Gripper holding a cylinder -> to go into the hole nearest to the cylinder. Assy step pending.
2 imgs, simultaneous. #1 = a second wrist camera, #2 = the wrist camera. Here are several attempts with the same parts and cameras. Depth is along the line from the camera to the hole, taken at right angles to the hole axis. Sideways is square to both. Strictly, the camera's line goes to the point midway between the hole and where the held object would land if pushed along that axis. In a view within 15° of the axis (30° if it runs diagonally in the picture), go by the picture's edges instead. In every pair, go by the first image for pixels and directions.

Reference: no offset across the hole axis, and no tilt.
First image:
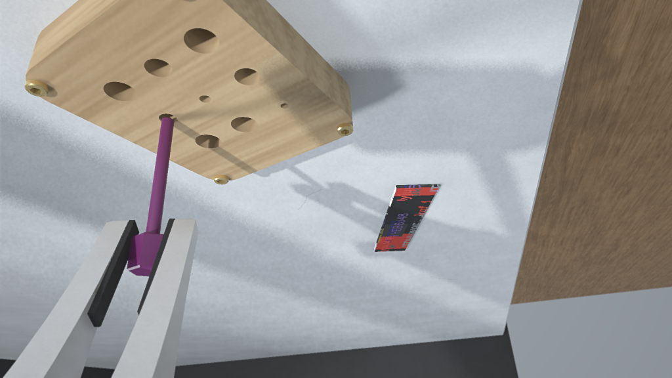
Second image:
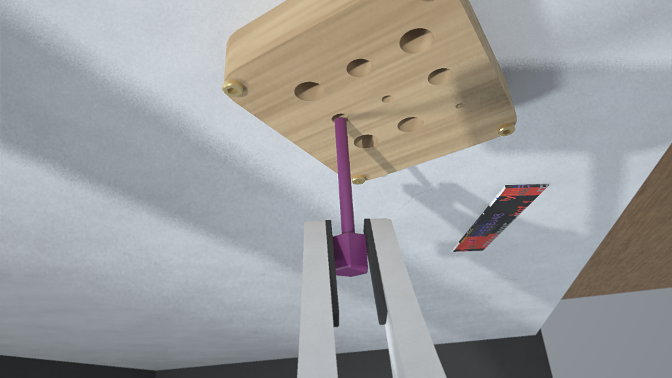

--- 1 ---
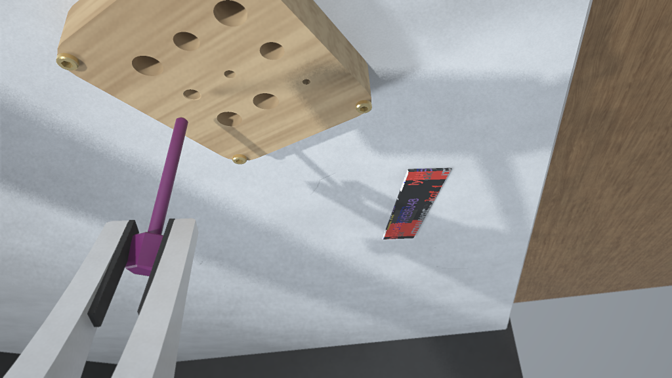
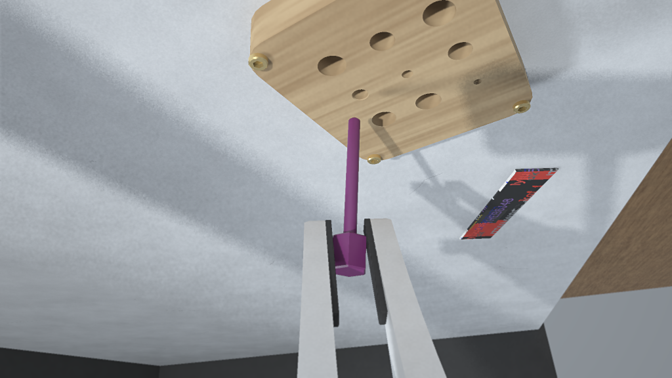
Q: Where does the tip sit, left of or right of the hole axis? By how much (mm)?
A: Left, 2.5 mm

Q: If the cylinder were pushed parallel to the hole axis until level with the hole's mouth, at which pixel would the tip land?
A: (185, 96)

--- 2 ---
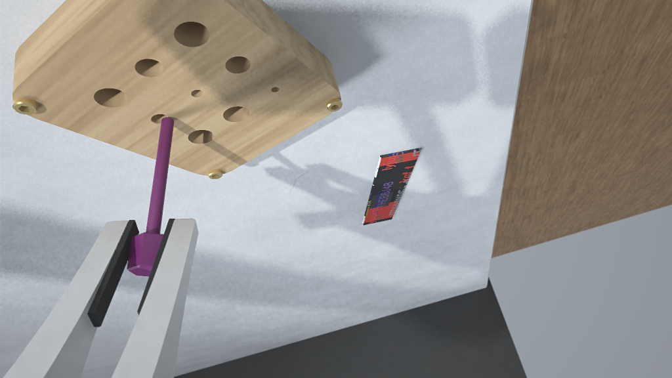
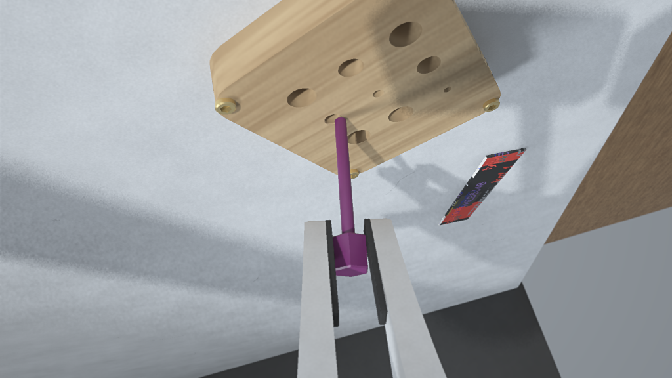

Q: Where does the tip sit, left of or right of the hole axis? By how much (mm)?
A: Right, 2.7 mm

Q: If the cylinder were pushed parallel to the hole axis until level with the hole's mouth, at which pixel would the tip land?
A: (168, 118)
